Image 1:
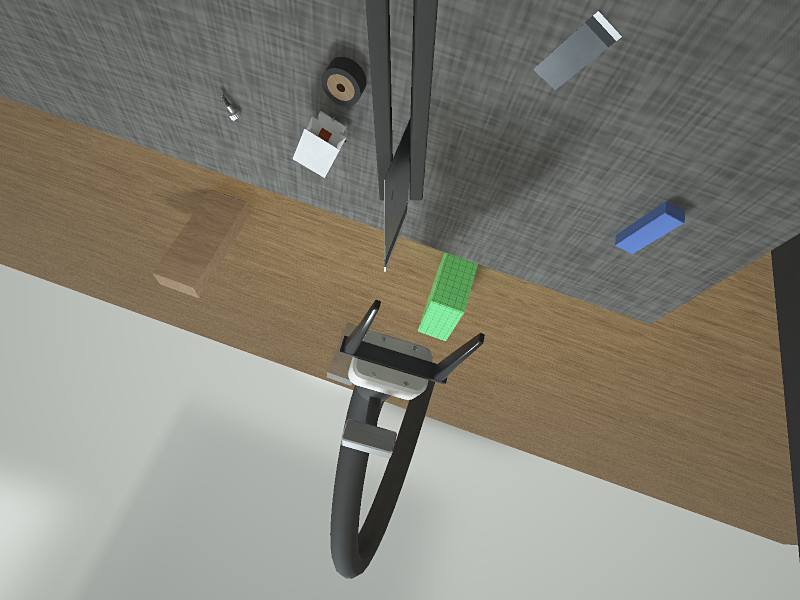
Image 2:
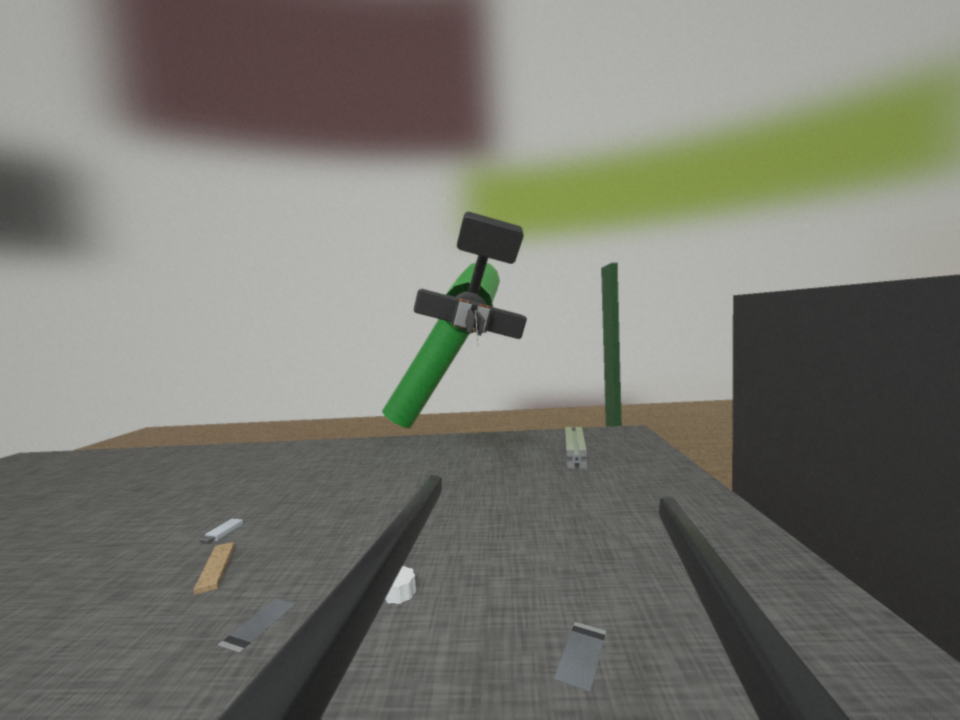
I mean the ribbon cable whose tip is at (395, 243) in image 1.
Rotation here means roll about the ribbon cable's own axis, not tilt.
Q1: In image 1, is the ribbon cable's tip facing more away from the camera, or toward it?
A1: away

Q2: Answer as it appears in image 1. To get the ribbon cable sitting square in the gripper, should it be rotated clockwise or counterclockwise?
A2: counterclockwise

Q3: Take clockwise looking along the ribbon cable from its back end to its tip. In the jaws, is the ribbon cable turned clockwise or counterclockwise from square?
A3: clockwise

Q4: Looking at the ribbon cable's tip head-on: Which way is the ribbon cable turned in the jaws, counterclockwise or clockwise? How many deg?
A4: 19° counterclockwise
